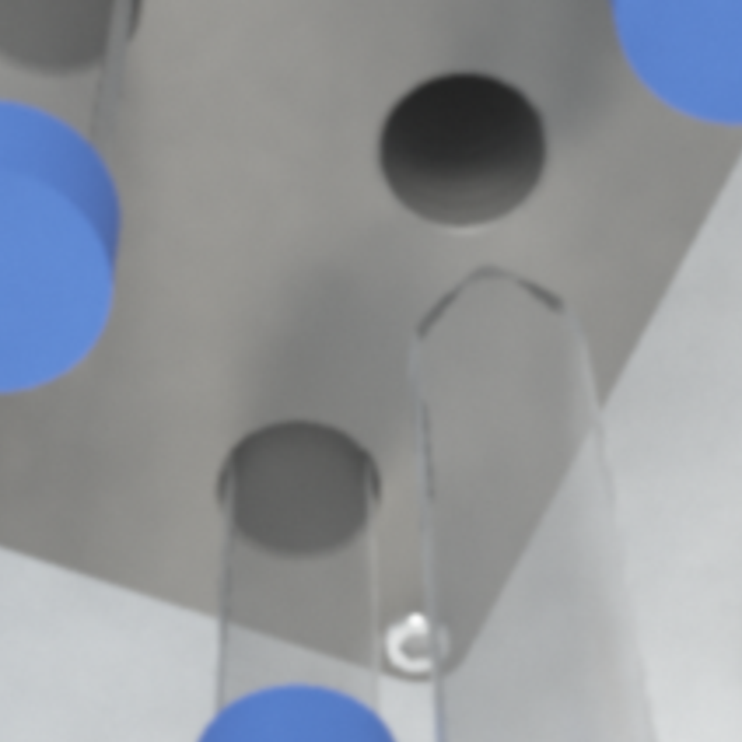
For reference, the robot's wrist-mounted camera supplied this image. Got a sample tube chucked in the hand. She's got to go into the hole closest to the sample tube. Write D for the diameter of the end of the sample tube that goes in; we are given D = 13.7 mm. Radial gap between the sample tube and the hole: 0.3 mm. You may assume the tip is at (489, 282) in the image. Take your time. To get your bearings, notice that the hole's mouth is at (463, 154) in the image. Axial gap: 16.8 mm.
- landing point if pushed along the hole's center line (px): (478, 190)
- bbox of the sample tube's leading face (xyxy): [468, 263, 510, 301]
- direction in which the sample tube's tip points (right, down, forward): [-0.07, -0.57, 0.82]
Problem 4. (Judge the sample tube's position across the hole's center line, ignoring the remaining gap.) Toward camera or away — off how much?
3.5 mm away from the camera.
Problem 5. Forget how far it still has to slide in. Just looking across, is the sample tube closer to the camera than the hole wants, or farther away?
farther away
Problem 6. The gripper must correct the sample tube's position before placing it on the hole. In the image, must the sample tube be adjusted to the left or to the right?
To the left
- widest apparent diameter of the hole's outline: 167 px
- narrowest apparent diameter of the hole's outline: 153 px
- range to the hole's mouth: 22.1 cm
